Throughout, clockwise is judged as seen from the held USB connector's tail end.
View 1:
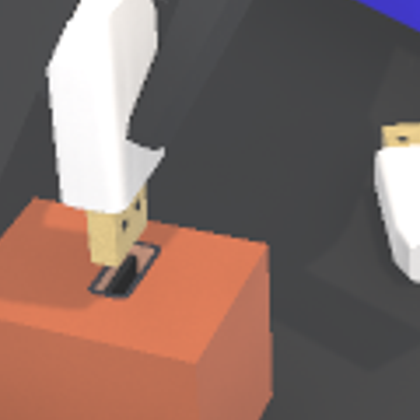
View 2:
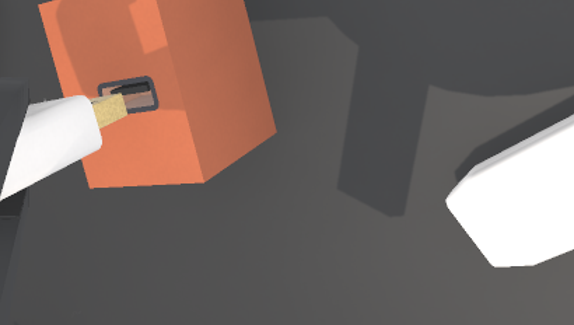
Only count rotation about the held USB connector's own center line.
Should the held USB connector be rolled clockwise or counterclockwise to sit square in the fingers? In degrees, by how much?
23 degrees clockwise

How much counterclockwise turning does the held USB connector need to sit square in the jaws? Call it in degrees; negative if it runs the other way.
-23
